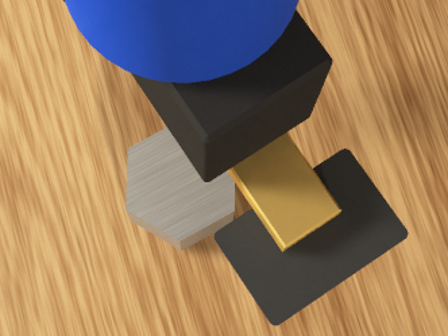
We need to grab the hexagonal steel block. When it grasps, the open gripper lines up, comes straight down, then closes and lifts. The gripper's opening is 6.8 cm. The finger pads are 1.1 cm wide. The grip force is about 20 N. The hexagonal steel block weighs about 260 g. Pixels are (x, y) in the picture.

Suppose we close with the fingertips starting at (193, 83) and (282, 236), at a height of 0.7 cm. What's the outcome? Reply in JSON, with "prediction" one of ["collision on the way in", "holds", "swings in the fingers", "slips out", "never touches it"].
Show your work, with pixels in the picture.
Way in: clear.
The fingers overlap it by 1.9 cm from their tips.
They meet a corner or a slope.
That's too steep for friction to hold.
Answer: {"prediction": "slips out"}
